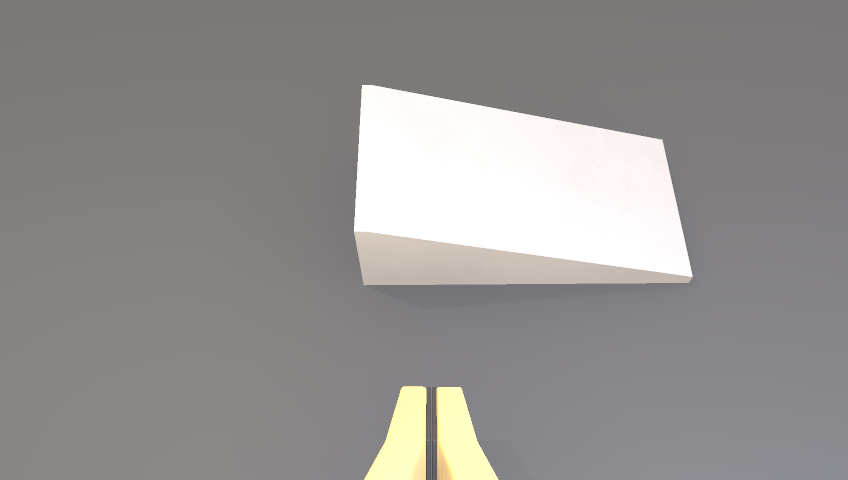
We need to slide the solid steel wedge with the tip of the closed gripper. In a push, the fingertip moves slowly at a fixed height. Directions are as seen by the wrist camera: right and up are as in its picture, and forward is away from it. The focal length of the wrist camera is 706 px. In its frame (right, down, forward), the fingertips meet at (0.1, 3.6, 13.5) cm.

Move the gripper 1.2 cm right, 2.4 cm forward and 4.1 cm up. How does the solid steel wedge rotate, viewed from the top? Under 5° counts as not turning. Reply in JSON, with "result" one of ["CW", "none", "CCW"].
{"result": "none"}
